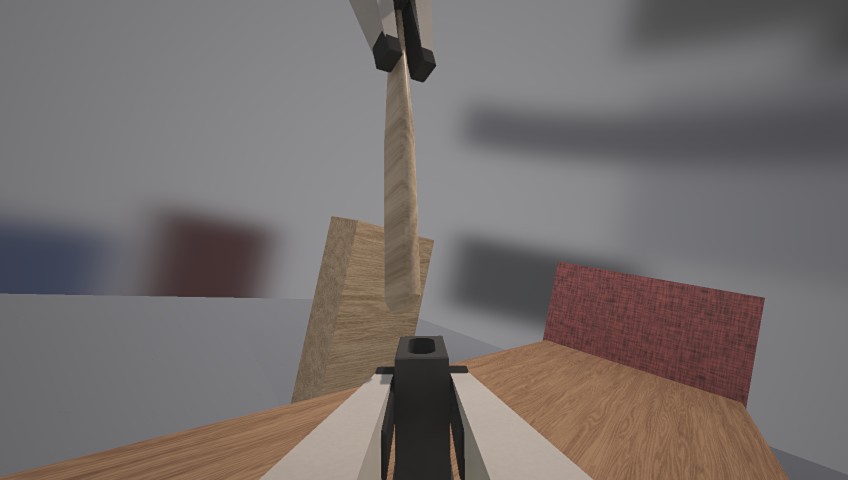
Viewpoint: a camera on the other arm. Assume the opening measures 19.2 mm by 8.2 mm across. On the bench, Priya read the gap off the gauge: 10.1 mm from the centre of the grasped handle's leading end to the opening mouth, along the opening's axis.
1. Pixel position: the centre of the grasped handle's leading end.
(402, 312)

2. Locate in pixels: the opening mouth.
(421, 345)

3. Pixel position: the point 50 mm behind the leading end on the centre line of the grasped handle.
(399, 166)

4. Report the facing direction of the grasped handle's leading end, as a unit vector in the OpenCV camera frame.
[0.04, 0.94, -0.33]

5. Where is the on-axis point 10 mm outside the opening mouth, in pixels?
(421, 311)

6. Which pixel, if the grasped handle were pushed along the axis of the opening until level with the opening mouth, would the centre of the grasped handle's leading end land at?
(402, 346)

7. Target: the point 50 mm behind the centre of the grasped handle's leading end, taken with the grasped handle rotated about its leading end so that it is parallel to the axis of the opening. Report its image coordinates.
(400, 148)

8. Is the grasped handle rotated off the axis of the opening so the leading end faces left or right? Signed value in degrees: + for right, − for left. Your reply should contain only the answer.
1

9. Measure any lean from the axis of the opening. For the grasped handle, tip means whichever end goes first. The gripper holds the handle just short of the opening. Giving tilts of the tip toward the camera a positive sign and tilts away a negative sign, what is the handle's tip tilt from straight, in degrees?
+16°

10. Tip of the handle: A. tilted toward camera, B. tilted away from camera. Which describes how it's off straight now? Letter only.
A

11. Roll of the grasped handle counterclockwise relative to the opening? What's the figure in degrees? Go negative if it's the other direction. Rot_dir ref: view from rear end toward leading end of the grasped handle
32

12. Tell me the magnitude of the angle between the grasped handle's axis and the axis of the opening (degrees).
16°
